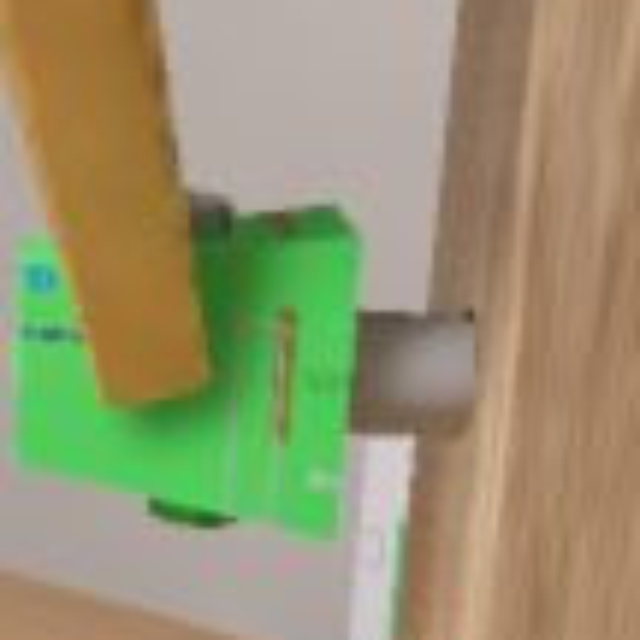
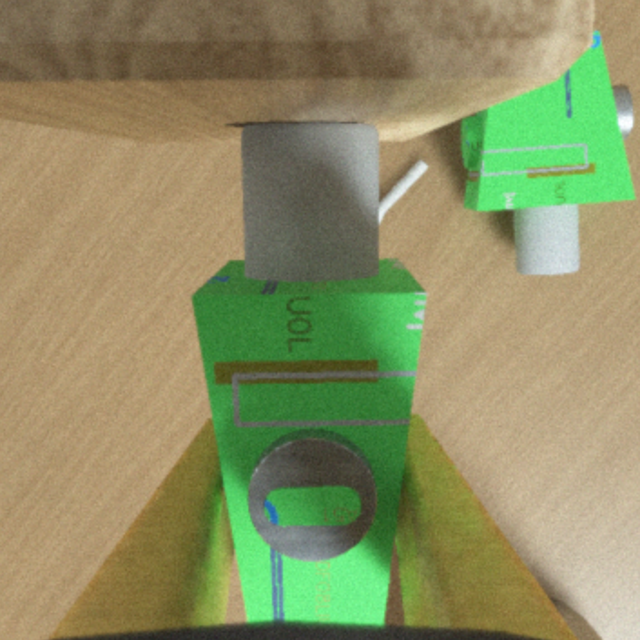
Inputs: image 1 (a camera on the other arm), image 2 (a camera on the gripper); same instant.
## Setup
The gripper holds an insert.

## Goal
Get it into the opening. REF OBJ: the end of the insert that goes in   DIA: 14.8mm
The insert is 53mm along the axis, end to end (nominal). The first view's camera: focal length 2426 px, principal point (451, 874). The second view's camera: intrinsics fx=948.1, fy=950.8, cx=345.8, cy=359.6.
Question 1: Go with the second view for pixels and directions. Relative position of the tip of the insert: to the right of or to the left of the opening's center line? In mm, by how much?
right, 1.5 mm
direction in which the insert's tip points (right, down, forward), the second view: [-0.01, -0.98, -0.19]
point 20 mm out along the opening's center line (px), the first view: (300, 361)
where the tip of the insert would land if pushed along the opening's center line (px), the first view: (466, 379)
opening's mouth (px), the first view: (464, 371)
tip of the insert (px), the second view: (309, 126)
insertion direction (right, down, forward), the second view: [-0.01, -0.98, -0.19]
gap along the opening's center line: 0.1 mm
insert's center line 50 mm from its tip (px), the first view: (42, 353)
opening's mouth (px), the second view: (295, 124)
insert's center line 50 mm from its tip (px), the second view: (316, 564)
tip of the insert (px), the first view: (465, 379)
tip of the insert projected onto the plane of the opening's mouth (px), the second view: (309, 124)
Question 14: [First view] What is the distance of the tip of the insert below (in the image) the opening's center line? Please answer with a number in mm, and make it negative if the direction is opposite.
+0.9
